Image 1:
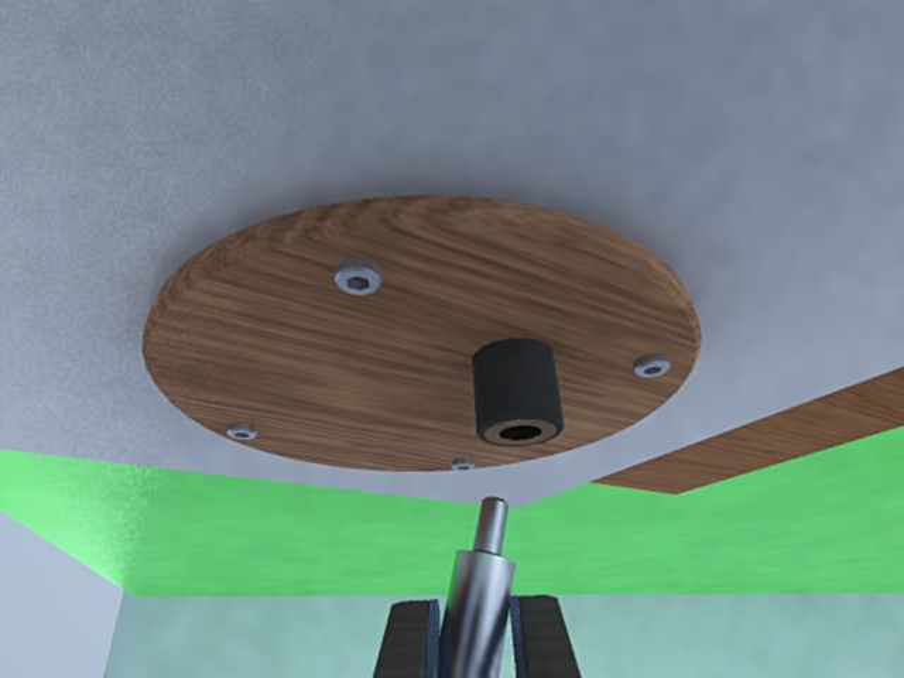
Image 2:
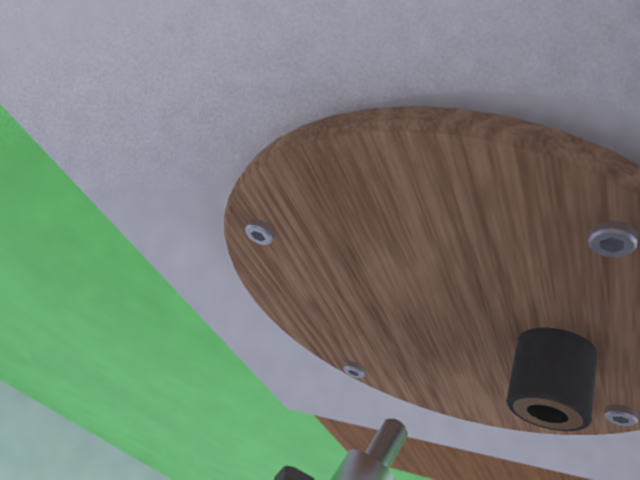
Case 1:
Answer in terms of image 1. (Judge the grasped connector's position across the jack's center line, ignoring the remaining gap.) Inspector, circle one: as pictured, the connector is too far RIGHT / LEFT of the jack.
Left
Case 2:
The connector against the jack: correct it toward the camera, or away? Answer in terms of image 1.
toward the camera
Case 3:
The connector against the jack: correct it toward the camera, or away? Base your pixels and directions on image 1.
toward the camera
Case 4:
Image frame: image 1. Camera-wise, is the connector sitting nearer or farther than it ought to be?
farther
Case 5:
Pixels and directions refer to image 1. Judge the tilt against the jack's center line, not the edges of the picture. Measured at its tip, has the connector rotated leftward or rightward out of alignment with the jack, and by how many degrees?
Rightward, 14°
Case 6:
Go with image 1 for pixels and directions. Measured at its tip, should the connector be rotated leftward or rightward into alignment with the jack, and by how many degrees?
Leftward, 14°
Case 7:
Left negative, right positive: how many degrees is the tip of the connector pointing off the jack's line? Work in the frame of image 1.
14°
